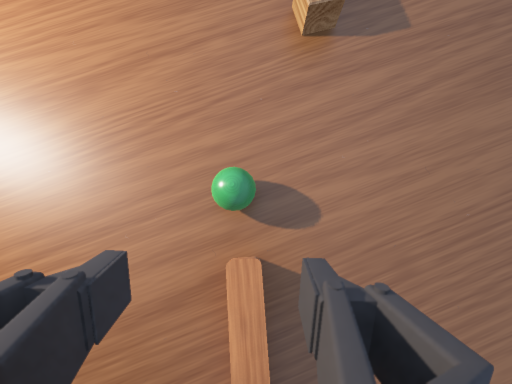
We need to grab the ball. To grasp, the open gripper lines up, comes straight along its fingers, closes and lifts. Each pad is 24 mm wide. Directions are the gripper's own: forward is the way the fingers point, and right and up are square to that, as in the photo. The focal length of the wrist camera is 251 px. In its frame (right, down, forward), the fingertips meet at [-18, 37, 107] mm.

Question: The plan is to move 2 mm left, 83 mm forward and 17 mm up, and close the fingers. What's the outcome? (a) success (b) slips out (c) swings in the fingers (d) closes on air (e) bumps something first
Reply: d

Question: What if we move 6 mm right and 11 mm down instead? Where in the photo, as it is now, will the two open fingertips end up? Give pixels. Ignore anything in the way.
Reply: [145, 298] and [311, 304]

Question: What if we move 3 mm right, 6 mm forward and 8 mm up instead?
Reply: [140, 253] and [305, 259]

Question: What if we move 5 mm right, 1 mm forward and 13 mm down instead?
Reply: [145, 301] and [309, 307]

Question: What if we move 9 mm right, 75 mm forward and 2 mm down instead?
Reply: [194, 220] and [296, 224]
